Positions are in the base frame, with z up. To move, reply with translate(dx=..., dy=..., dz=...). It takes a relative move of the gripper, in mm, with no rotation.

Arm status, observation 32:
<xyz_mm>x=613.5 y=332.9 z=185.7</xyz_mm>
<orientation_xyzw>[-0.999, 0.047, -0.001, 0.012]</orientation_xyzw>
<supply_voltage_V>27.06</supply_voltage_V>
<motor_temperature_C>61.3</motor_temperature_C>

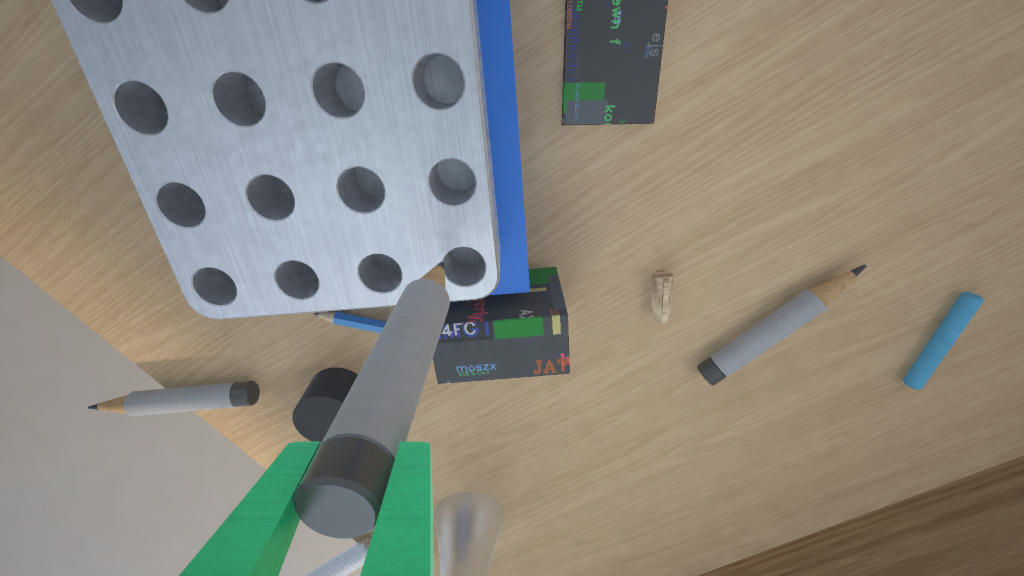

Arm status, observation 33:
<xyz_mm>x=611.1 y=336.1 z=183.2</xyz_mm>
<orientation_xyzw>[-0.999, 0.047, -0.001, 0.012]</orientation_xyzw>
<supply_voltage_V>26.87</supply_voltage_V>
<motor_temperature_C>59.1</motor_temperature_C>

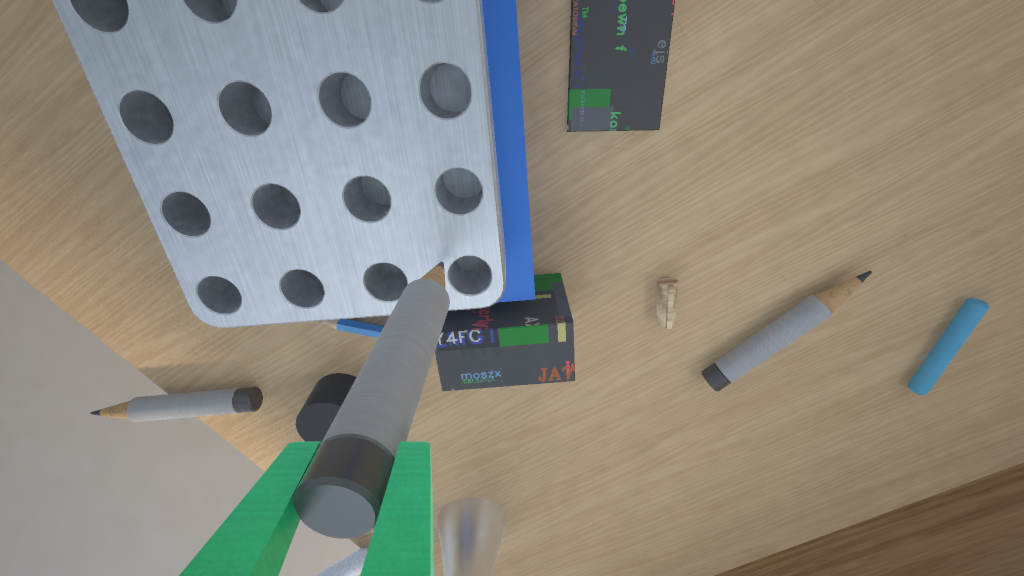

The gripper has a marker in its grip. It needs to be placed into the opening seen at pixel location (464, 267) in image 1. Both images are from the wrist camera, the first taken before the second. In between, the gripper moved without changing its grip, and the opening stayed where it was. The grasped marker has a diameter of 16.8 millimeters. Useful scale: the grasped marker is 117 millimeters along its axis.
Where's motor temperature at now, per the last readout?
59.1 C
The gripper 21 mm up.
translate(dx=0.0, dy=0.0, dz=21.0)
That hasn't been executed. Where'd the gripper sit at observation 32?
x=613.5 y=332.9 z=185.7
